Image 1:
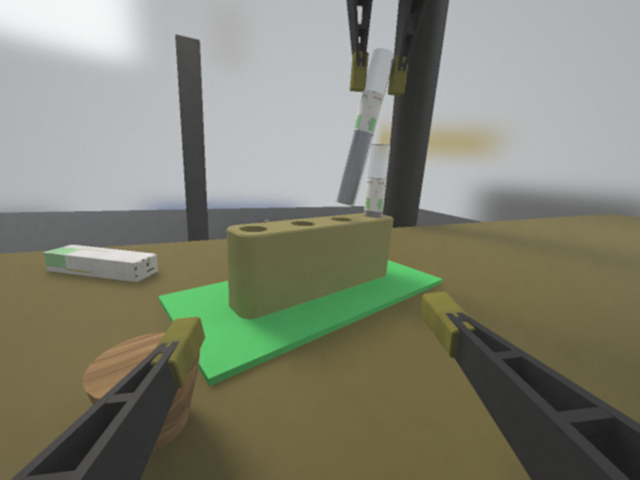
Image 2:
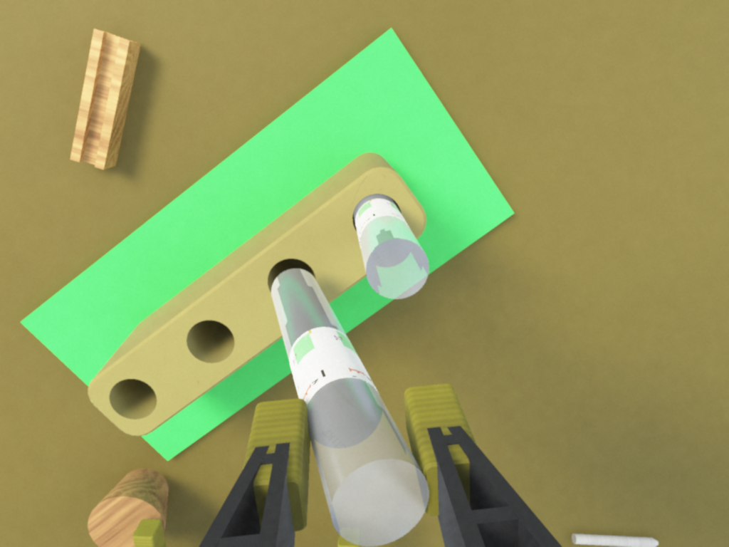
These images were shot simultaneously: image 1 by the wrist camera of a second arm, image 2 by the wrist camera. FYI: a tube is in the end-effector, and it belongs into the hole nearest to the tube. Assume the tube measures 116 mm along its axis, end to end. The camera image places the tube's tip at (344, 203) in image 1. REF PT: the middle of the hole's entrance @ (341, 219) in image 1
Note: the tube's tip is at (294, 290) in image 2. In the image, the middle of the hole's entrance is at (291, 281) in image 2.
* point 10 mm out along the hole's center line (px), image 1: (342, 207)
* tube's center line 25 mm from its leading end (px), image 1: (352, 174)
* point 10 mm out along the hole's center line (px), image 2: (290, 290)
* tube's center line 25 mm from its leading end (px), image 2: (304, 313)
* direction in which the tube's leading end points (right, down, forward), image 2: [-0.25, -0.27, 0.93]
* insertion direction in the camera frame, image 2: [-0.07, -0.30, 0.95]
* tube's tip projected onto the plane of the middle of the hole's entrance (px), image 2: (296, 278)
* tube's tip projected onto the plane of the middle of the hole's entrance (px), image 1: (343, 219)

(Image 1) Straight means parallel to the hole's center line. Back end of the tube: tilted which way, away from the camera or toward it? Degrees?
Away from the camera, 3°

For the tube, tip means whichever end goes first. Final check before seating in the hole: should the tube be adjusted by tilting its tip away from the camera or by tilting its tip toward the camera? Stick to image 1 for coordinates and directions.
It should be adjusted by tilting its tip 3° away from the camera.

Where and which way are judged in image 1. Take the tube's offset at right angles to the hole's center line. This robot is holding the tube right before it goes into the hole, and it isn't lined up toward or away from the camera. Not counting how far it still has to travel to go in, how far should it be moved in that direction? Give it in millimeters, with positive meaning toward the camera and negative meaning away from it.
+1.5 mm

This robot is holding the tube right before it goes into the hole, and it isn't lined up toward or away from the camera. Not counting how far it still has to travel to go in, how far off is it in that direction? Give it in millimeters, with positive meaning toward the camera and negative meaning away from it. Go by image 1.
-1.5 mm

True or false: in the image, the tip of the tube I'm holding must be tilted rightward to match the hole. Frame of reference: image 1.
True

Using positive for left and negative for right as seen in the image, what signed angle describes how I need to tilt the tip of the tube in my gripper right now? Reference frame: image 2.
-10°
